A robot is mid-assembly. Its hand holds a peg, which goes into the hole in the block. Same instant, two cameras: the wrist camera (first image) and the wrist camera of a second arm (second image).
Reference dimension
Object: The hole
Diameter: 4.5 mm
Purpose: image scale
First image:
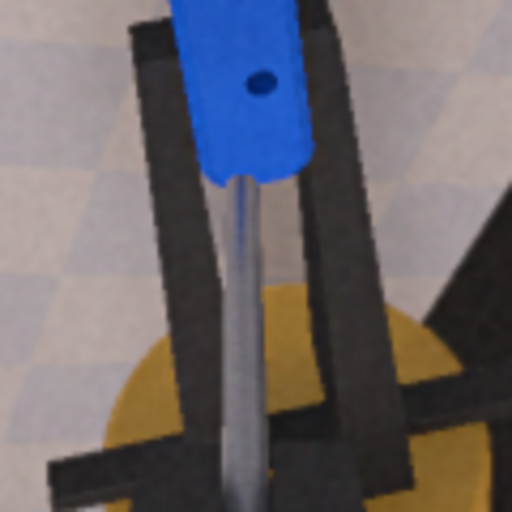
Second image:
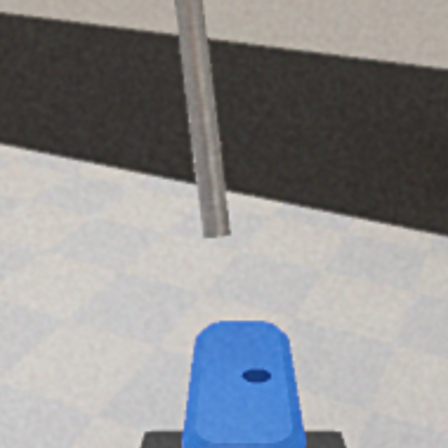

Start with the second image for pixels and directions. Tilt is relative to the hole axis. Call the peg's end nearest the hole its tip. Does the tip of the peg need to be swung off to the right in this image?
No.
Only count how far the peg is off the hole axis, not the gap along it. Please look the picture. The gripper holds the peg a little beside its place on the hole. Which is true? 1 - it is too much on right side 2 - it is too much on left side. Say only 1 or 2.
2
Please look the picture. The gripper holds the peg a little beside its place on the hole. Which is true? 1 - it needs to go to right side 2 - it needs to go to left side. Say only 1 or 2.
1
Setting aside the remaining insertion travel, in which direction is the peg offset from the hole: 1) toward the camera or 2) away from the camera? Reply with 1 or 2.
2
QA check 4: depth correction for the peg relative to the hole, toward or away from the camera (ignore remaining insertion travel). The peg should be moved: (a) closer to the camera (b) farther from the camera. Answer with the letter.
a
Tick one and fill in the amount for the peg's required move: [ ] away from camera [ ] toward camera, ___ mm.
Toward camera, 1.4 mm
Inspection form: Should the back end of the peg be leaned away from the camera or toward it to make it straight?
The back end should be leaned 12° toward the camera.
